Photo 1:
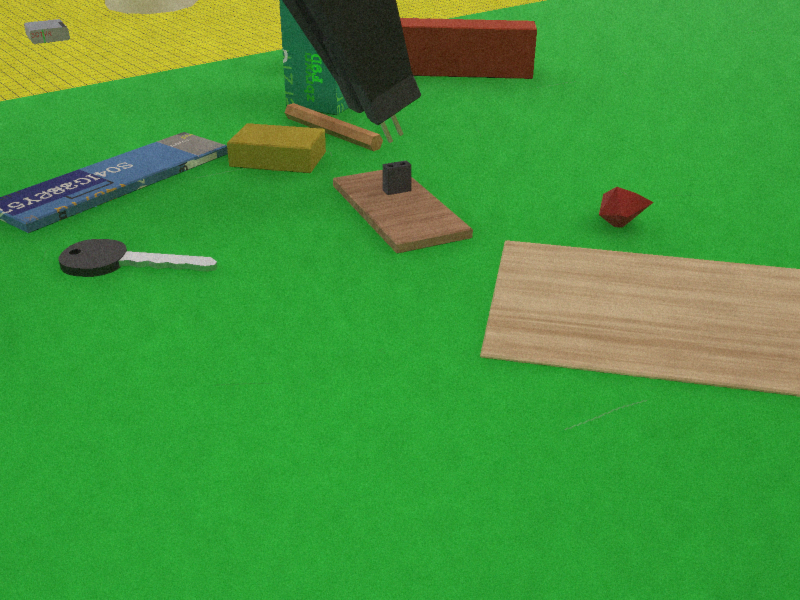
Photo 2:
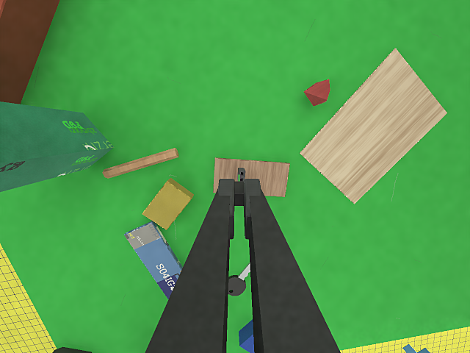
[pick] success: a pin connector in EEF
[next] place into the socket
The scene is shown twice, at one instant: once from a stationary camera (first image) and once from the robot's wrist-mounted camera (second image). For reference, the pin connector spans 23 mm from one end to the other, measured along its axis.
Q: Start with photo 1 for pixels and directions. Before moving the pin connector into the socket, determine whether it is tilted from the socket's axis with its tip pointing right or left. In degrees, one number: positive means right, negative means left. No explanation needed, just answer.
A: 22

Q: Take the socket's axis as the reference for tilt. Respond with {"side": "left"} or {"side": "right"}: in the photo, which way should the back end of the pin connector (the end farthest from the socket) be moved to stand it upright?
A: {"side": "right"}
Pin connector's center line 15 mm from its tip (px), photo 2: [239, 191]

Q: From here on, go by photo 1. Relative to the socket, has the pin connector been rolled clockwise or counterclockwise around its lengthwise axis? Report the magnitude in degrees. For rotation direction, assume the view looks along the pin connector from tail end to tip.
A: Unclear from this view: probably between 14° clockwise and 14° counterclockwise. A closer look or another angle would help.

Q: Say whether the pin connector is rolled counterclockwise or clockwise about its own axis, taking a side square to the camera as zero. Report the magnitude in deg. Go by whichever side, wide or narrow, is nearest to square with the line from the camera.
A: Unclear from this view: somewhere between 5° counterclockwise and 33° counterclockwise. I'd look again from closer, or from another side.
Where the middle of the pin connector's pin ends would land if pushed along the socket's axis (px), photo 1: [395, 161]
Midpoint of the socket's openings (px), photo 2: [241, 176]
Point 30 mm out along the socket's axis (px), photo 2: [245, 187]
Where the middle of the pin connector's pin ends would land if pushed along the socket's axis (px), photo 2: [238, 175]

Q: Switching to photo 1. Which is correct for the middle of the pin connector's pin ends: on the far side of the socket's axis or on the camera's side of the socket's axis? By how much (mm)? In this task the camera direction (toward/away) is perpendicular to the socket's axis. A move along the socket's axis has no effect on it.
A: 3.1 mm to the far side

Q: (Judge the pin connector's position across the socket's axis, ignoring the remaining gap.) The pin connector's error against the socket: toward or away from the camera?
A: Away
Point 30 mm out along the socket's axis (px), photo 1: [397, 88]
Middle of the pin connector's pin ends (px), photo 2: [238, 178]
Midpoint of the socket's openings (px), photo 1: [397, 164]

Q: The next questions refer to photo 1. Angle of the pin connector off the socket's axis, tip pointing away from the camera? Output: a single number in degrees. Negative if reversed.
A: 9
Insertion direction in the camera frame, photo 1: [-0.01, 0.86, 0.52]
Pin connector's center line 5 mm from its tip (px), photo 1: [391, 127]
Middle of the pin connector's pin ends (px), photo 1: [396, 138]

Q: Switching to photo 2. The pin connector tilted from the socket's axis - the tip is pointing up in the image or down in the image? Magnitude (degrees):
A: 23° up

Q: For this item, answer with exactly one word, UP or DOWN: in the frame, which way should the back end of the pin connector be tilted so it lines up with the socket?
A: UP
